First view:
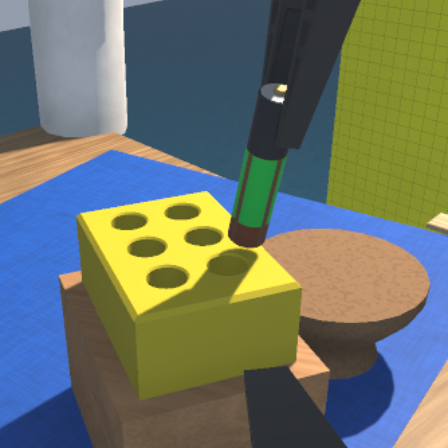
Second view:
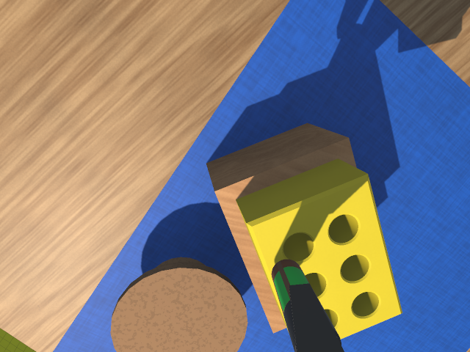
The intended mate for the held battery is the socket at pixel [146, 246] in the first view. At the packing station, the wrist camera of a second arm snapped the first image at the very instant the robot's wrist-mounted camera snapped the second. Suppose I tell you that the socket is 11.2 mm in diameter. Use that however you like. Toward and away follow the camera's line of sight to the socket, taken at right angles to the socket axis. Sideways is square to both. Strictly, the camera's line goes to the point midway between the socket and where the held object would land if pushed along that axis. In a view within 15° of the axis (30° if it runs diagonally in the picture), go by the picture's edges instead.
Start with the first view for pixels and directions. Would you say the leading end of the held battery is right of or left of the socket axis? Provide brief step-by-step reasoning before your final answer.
Leading end at (246, 236), socket at (146, 246)
Gap along the axis ≈ 4.5 mm
Pushed straight in, it lands at (245, 251)
Its miss has a component of 99.6 px right
Scale that way ≈ 3.53 px/mm
Offset = 99.6 / 3.53 = 28.2 mm
So: Right
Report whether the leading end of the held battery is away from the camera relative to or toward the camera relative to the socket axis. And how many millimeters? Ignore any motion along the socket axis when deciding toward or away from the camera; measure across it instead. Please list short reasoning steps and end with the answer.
The first view: leading end at (246, 236), socket at (146, 246)
The second view: leading end at (286, 273), socket at (355, 268)
Let g be the gap along the axis, d the offset away from the first view's camera, and s the offset to the right in the first view
s ≈ 28.2 mm
In the first view it looks 1.5 mm out along the axis: 0.87 g + 0.48 d - 0.04 s = 1.5
In the second view it looks -18.6 mm across the axis (right is positive): -0.69 d - 0.73 s = -18.6
Solving: g = 4.6 mm, d = -2.9 mm
So: Toward, 2.9 mm
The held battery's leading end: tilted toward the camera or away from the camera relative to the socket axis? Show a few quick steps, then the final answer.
If it were straight, the held battery would be seen about 62° from end-on
It's seen about 52° from end-on
Its tail end leans 62 - 52 = 10° toward the camera, so its leading end points away from the camera
So: Away
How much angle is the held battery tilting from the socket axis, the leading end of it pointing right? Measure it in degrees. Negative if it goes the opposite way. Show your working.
Leading end at (246, 236)
30 mm back along its center line: (268, 143)
If it were straight, that would be at (250, 133)
The difference has a component of 16.7 px right
At about 3.99 px/mm, that's 16.7 / 3.99 = 4.2 mm
Its tail end leans asin(4.2 / 30) = 8° that way, so its leading end points left
So: -8
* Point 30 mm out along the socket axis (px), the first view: (141, 147)
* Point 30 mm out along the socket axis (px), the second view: (405, 322)
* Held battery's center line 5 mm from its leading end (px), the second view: (288, 279)
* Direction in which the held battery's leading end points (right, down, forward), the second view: [-0.01, -0.11, 0.99]
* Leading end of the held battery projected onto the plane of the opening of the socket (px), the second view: (282, 266)
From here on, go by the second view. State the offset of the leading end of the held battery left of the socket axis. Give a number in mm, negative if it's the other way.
20.9
